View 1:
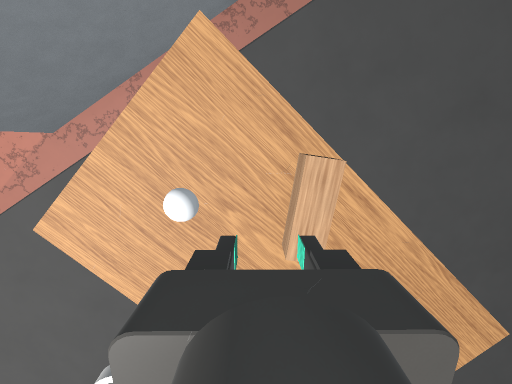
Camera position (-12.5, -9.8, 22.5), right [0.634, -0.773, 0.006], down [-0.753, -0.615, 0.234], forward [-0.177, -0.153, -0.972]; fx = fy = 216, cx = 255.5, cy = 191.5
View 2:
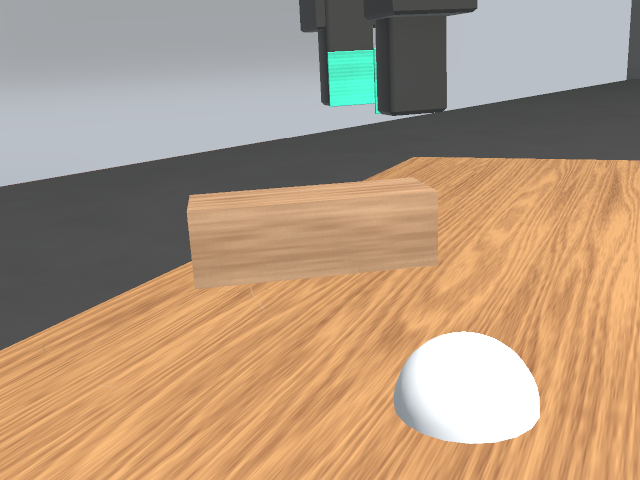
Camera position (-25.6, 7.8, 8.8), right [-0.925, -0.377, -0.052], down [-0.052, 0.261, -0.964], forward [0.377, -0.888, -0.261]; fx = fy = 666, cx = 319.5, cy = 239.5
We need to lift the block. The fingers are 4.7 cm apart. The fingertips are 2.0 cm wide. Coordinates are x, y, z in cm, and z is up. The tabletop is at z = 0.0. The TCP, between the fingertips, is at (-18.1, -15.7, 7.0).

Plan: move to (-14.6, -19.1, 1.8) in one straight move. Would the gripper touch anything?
Yes

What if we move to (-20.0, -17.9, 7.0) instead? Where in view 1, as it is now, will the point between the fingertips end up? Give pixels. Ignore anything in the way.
(273, 278)

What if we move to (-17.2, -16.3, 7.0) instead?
(280, 243)

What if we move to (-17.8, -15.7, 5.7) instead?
(268, 236)

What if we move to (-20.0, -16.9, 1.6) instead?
(261, 240)
